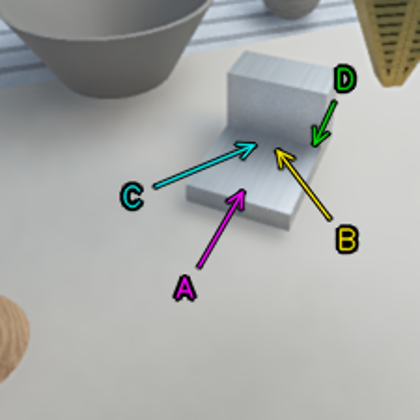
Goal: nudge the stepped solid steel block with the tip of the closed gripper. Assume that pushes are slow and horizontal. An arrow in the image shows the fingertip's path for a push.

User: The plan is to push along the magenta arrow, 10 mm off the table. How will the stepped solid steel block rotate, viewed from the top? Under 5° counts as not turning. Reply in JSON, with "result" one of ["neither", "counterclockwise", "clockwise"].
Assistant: {"result": "neither"}
